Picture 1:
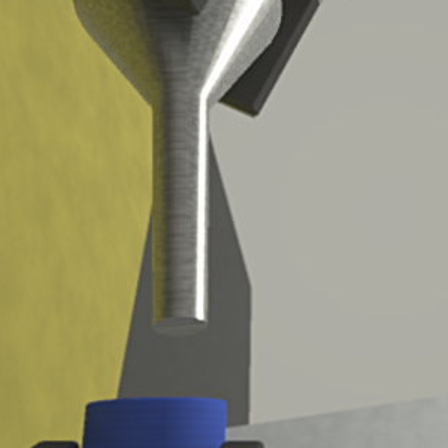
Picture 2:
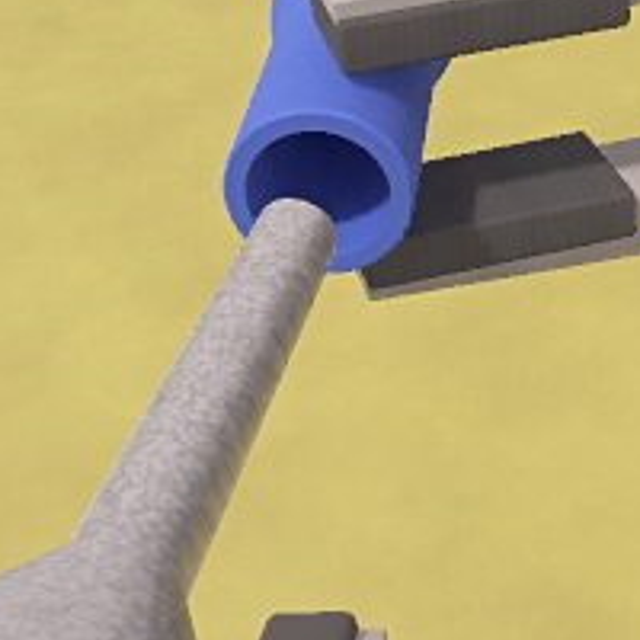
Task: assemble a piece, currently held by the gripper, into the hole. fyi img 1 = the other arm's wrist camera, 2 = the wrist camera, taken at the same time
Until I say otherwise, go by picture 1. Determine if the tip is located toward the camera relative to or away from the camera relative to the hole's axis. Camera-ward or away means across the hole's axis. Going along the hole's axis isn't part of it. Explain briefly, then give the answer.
Picture 1: tip at (180, 326), hole at (157, 402)
Picture 2: tip at (298, 232), hole at (318, 195)
Let g be the gap along the axis, d the offset away from picture 1's camera, and s the offset to the right in picture 1
s ≈ 2.9 mm
In picture 1 it looks 12.8 mm out along the axis: 1.0 g - 0.08 d = 12.8
In picture 2 it looks -1.0 mm across the axis (right is positive): -0.81 d - 0.59 s = -1.0
Solving: g = 12.7 mm, d = -0.9 mm
Answer: toward
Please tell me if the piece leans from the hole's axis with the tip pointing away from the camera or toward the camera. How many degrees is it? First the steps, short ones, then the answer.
Tip at (180, 326)
50 mm back along its center line: (180, 98)
If it were straight, that would be at (194, 71)
The difference has a component of 23.6 px away from the camera
At about 2.36 px/mm, that's 23.6 / 2.36 = 10.0 mm
Its rear end leans asin(10.0 / 50) = 12° that way, so its tip points toward the camera
Answer: toward, 12°
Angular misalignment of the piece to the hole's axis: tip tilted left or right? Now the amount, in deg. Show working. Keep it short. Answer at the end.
Tip at (180, 326)
50 mm back along its center line: (180, 98)
If it were straight, that would be at (194, 71)
The difference has a component of 12.2 px left
At about 5.16 px/mm, that's 12.2 / 5.16 = 2.4 mm
Its rear end leans asin(2.4 / 50) = 3° that way, so its tip points right
Answer: right, 3°
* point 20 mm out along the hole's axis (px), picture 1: (165, 286)
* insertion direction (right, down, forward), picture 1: [0.04, 0.95, -0.32]
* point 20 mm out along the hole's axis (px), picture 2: (291, 292)
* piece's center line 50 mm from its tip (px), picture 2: (113, 599)
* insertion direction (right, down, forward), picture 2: [0.05, -0.49, 0.87]
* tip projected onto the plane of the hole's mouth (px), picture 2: (315, 173)
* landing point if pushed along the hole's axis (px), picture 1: (175, 402)
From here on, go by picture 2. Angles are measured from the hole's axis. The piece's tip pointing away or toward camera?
toward
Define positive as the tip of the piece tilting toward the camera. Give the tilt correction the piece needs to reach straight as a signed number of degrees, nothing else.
-9
